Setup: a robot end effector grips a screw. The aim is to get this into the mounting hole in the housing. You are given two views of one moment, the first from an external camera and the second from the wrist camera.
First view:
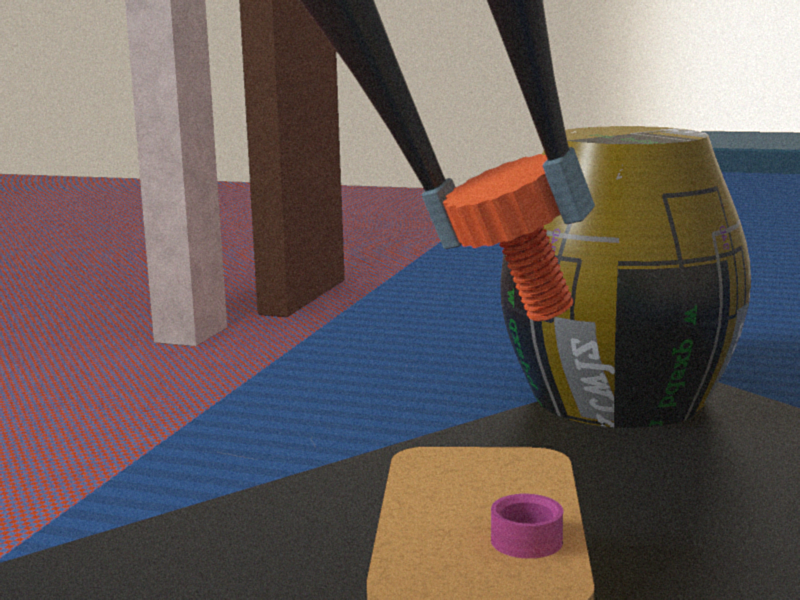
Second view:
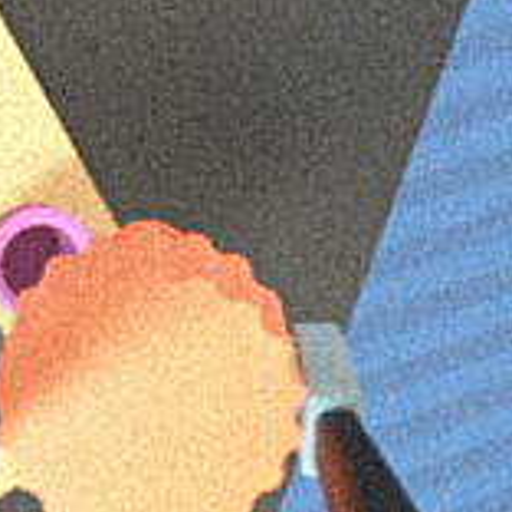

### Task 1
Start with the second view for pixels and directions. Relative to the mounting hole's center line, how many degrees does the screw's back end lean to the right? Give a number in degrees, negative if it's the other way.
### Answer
-15

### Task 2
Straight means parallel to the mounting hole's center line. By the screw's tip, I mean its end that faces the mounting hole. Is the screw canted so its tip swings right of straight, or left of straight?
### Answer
Right

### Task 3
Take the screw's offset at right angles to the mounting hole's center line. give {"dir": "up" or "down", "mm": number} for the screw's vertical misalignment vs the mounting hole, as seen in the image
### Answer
{"dir": "up", "mm": 6.6}

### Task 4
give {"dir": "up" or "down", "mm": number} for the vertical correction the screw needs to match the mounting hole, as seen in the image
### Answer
{"dir": "down", "mm": 6.6}

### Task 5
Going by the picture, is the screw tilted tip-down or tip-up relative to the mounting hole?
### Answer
tip-up

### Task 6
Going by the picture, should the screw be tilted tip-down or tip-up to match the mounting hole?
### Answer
tip-down
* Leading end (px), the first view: (551, 309)
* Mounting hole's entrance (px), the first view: (527, 509)
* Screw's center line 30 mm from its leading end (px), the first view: (507, 199)
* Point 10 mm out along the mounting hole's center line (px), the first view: (527, 472)
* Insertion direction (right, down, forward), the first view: [0.02, 0.96, 0.26]
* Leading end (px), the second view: (147, 266)
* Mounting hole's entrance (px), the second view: (42, 265)
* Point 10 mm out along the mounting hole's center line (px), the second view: (55, 274)
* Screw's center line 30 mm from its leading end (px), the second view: (147, 388)
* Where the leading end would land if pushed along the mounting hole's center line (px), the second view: (58, 223)
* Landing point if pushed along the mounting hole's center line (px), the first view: (548, 501)

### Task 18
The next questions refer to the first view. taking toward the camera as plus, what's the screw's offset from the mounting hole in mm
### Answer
-4.7 mm

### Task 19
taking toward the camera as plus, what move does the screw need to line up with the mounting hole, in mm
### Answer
+4.7 mm
